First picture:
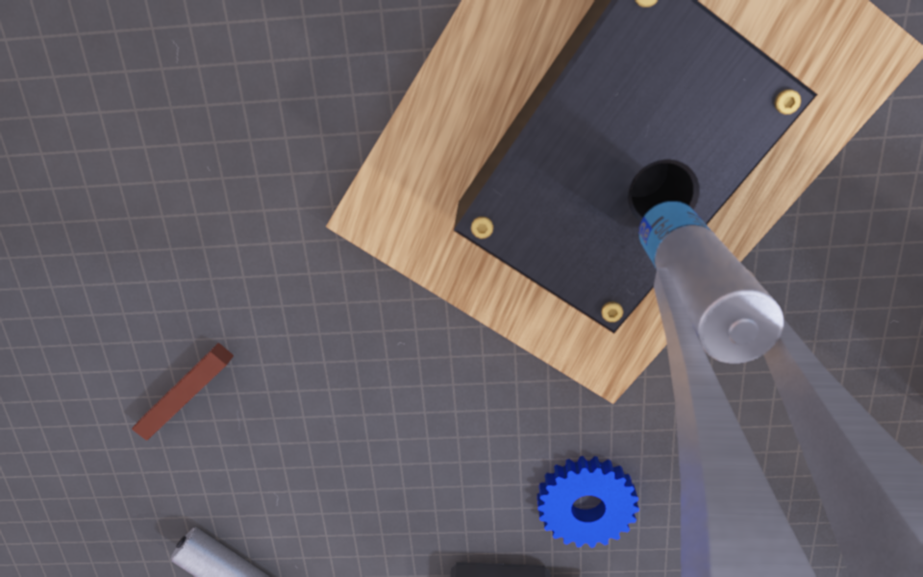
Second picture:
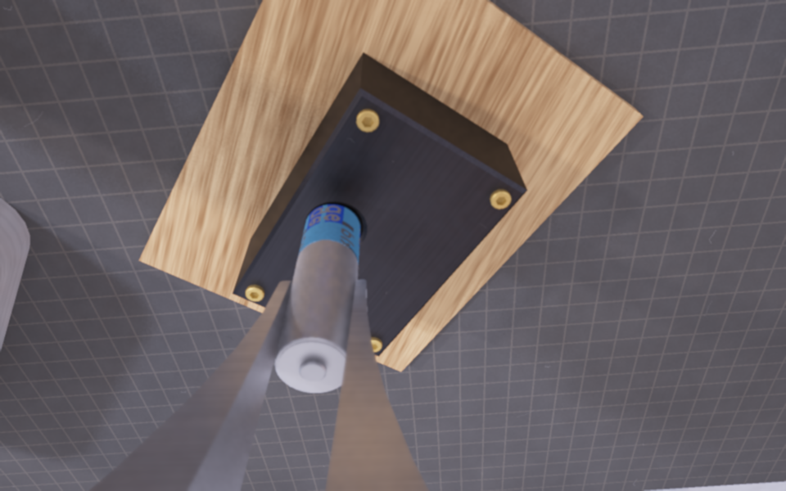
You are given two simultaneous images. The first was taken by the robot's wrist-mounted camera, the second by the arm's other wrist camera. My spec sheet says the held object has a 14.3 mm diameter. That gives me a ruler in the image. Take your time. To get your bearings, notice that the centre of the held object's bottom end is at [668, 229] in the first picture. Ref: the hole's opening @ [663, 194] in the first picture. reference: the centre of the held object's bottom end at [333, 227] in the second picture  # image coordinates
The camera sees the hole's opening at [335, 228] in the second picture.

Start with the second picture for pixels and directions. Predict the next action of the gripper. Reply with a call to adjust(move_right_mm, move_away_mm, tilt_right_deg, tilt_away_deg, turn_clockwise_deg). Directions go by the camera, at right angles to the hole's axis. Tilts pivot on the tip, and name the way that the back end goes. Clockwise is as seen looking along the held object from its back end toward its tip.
adjust(0.8, 6.3, 1, 2, 0)
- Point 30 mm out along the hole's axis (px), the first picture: [699, 230]
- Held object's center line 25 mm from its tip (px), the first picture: [698, 270]
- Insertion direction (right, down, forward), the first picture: [0.04, -0.38, 0.92]
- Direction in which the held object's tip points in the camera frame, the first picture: [0.04, -0.42, 0.91]
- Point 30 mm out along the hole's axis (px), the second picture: [327, 298]
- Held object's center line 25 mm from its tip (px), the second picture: [324, 285]
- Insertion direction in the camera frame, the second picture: [-0.02, -0.58, 0.81]
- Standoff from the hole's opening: 9 mm
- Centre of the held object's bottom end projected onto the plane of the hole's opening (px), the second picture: [335, 209]
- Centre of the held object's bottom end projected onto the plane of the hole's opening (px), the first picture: [659, 218]
